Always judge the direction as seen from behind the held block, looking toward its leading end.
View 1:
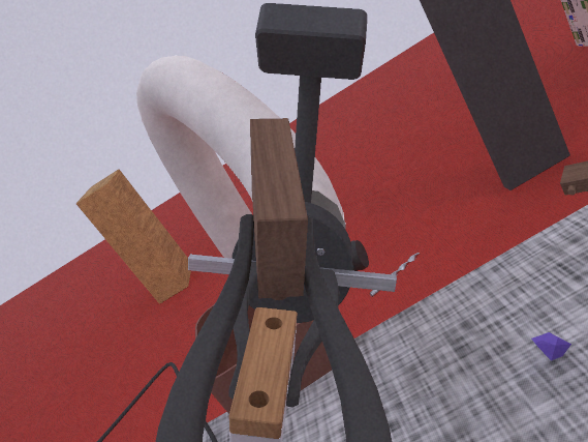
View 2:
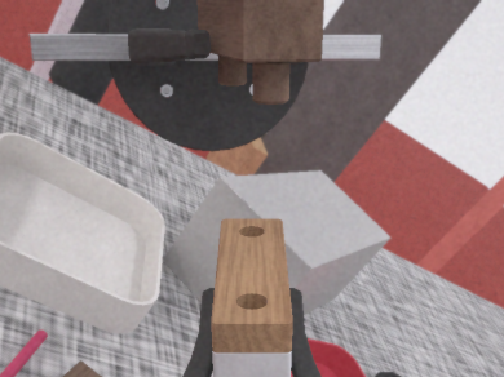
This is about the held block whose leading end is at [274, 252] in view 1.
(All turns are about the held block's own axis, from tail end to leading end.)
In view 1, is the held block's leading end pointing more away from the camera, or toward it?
Away
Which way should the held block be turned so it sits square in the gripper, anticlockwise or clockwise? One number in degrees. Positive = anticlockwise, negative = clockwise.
-5
